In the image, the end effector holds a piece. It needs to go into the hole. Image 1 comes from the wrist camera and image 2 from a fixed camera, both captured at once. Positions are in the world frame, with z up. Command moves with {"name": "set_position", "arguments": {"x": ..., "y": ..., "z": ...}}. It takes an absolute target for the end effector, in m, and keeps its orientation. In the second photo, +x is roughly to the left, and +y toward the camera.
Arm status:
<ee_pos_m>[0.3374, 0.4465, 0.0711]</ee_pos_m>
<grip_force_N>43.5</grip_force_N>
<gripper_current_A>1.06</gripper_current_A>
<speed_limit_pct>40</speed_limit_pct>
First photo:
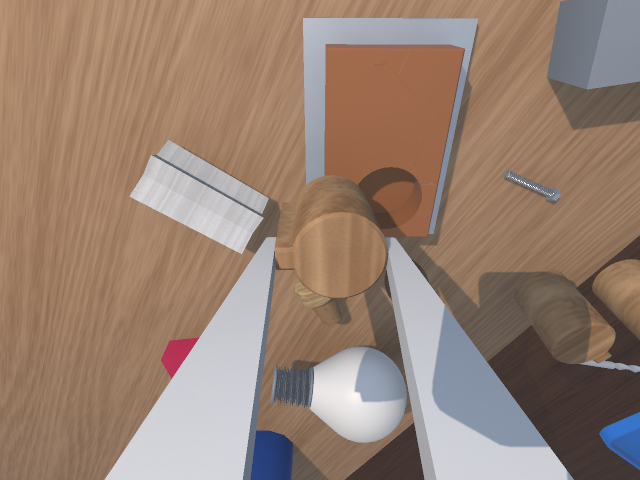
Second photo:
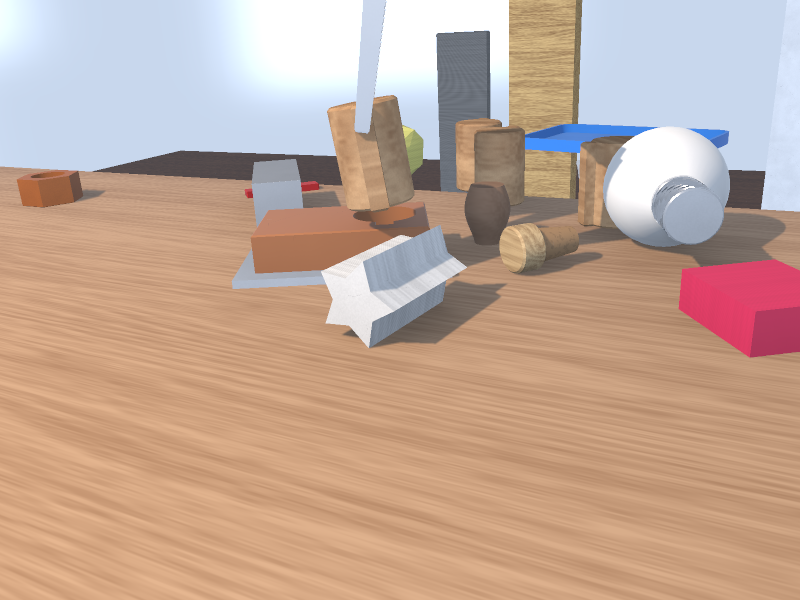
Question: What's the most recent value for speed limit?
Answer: 40%
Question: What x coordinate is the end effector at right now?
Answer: 0.3374 m
